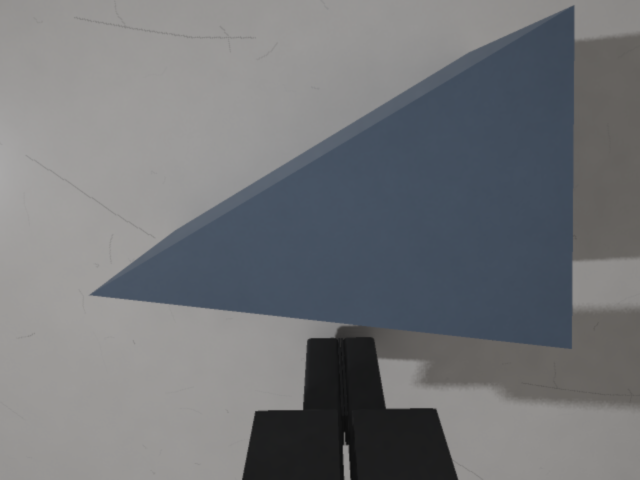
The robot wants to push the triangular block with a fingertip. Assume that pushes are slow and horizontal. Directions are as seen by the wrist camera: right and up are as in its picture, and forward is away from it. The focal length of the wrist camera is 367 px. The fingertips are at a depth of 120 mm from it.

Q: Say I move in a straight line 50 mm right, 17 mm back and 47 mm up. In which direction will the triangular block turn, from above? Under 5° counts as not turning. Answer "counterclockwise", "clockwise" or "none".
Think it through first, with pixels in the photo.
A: The push goes from [340, 351] to [522, 203].
In the photo, it goes mostly right.
The center of mass is at [382, 207]. Projected to the push's height, it's at [374, 194].
The push's line passes below the center of mass.
Pushing right, below the center of mass, turns it counterclockwise.
Answer: counterclockwise
